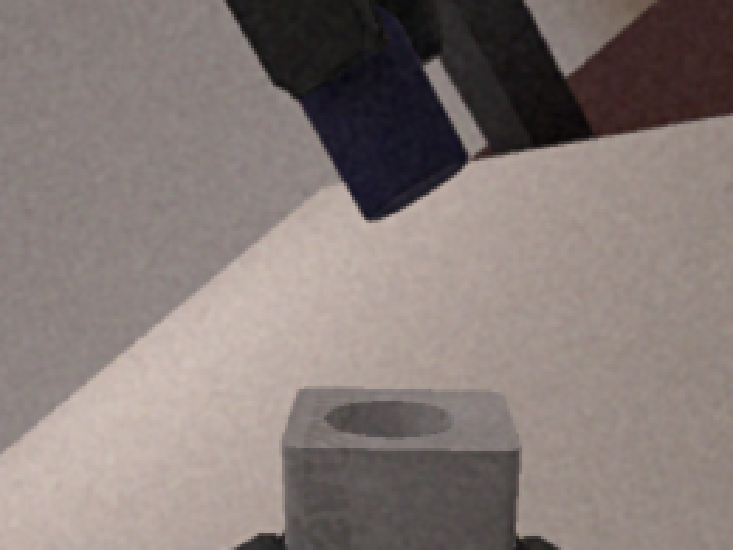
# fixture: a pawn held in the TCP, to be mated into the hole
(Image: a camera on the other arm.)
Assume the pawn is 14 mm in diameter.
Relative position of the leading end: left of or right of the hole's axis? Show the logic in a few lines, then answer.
Leading end at (418,192), hole at (391,418)
Gap along the axis ≈ 25.6 mm
Pushed straight in, it lands at (416,410)
Its miss has a component of 25.2 px right
Scale that way ≈ 8.1 px/mm
Offset = 25.2 / 8.1 = 3.1 mm
Final answer: right

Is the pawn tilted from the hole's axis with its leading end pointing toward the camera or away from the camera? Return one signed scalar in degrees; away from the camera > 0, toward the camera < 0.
-14

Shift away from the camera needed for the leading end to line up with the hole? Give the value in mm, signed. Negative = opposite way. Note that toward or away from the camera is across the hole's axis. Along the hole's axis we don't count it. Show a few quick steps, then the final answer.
Leading end at (418,192), hole at (391,418)
Gap along the axis ≈ 25.6 mm
Pushed straight in, it lands at (416,410)
Its miss has a component of 7.9 px away from the camera
Scale that way ≈ 2.26 px/mm
Offset = 7.9 / 2.26 = 3.5 mm
Final answer: -3.5

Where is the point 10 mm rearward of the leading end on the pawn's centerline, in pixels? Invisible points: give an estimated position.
(373,108)

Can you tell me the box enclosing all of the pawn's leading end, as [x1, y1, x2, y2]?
[370, 160, 467, 222]

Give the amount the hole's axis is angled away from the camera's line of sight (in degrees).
74
